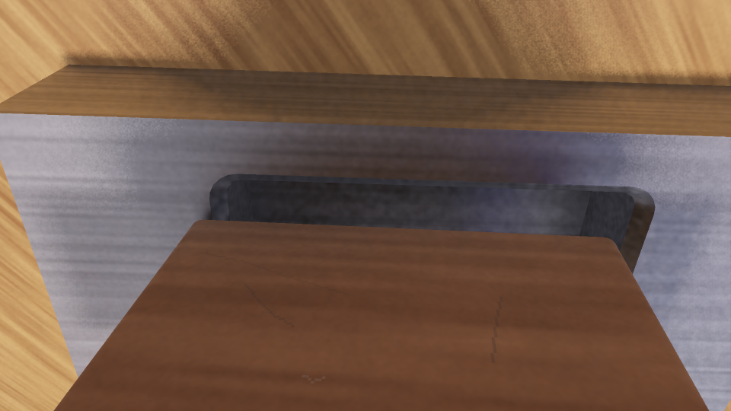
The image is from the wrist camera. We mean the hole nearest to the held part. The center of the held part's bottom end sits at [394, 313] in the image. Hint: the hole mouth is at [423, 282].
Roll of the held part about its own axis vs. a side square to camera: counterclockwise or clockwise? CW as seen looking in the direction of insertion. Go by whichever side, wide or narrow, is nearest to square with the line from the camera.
counterclockwise
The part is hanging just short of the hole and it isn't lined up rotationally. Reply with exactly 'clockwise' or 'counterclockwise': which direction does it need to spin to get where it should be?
clockwise
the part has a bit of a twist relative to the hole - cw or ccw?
ccw
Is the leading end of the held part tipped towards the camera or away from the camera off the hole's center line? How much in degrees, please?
2.0° away
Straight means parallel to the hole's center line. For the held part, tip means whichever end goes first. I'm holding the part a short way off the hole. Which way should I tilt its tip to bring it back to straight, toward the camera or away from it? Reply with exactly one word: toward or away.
toward
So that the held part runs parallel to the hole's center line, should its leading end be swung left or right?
left
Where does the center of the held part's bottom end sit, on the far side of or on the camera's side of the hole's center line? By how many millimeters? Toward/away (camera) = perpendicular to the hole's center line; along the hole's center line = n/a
2.2 mm to the far side
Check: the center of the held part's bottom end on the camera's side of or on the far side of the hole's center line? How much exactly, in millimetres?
2.2 mm to the far side
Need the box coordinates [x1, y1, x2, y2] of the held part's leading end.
[197, 221, 610, 395]
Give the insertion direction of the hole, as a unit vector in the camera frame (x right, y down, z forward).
[0.02, -0.51, 0.86]
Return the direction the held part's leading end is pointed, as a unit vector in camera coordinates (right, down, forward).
[0.10, -0.48, 0.87]
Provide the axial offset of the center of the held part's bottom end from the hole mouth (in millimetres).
4.2
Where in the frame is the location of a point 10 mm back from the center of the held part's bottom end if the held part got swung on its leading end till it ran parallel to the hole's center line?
[396, 362]
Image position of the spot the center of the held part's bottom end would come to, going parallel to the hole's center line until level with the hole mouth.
[393, 295]
